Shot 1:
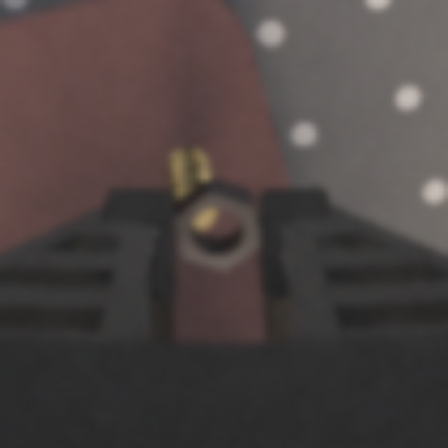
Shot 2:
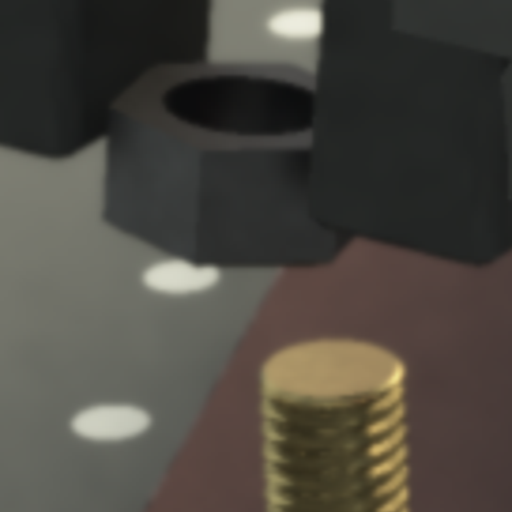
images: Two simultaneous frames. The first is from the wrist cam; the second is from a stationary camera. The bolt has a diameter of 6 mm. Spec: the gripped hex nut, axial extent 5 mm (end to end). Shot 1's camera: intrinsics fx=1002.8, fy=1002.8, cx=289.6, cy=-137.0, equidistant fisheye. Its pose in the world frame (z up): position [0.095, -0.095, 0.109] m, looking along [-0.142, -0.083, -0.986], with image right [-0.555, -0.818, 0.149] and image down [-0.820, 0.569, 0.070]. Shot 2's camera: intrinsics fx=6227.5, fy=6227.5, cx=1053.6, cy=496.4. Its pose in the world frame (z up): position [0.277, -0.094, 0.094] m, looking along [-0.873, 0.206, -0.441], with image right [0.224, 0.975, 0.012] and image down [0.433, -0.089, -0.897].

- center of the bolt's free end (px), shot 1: (195, 211)
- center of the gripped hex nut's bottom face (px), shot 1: (217, 213)
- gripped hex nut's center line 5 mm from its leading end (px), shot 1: (217, 232)
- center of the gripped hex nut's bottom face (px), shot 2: (239, 224)
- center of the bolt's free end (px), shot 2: (331, 368)
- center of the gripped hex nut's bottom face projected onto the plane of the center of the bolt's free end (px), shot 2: (247, 384)
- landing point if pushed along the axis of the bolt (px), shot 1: (213, 191)
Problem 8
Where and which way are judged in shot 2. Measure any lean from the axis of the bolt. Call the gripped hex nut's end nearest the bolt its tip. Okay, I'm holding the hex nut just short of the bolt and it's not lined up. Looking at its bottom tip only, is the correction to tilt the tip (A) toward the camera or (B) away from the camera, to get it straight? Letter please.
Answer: B
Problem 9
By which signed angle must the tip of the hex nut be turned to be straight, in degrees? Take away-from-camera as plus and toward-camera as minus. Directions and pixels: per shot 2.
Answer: +2°
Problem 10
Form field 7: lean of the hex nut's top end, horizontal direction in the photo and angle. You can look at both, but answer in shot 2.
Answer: Right, 6°
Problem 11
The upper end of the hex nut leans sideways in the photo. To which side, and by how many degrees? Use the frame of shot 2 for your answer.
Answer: Right, 6°
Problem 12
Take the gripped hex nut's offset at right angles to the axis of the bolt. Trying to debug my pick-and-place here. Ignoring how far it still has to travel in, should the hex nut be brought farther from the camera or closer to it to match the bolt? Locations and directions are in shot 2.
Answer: Farther
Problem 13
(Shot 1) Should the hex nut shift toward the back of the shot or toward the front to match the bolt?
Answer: Toward the back
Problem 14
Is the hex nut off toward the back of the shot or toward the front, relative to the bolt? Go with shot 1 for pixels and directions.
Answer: Toward the front
